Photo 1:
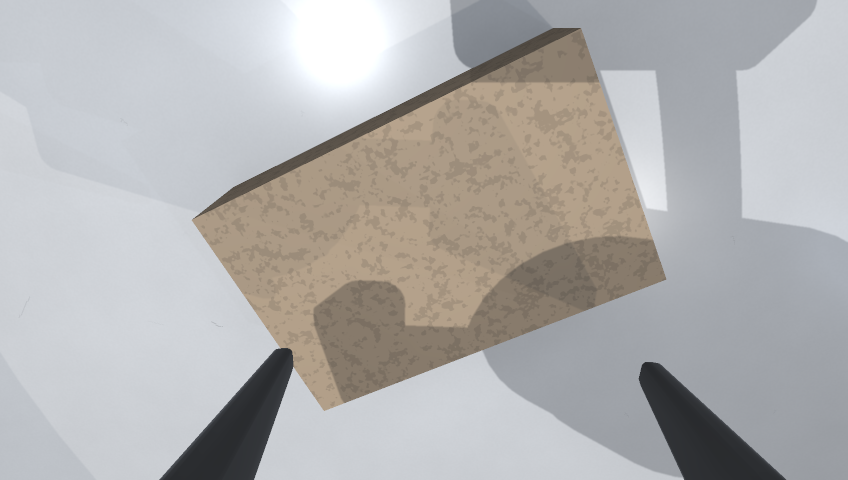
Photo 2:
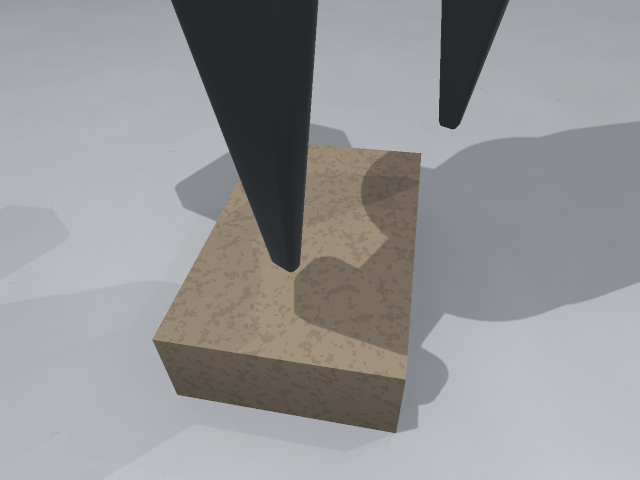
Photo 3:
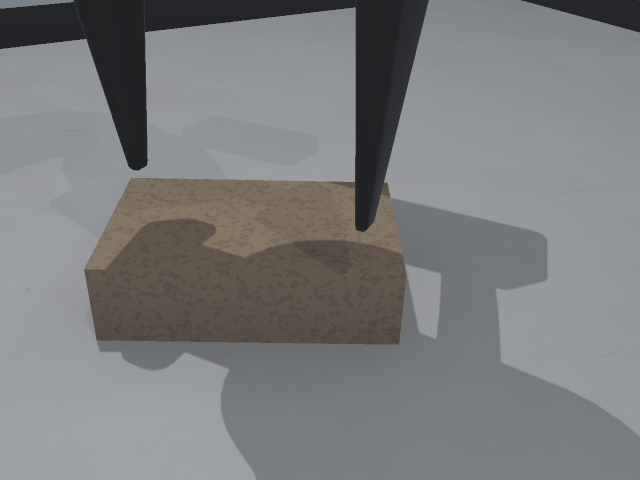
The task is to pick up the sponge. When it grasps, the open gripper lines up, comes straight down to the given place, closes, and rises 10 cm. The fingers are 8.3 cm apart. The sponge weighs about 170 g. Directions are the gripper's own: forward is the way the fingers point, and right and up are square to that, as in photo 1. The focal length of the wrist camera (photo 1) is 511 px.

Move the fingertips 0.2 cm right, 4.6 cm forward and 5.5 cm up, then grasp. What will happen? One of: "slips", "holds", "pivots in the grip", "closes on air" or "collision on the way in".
slips

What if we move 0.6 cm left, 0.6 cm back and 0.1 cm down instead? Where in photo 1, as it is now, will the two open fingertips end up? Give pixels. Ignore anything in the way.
(260, 377) and (623, 391)

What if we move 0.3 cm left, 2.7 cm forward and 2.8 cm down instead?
(311, 380) and (579, 390)

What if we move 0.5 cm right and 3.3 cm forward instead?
(337, 293) and (616, 304)

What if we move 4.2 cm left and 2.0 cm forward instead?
(162, 309) and (461, 320)
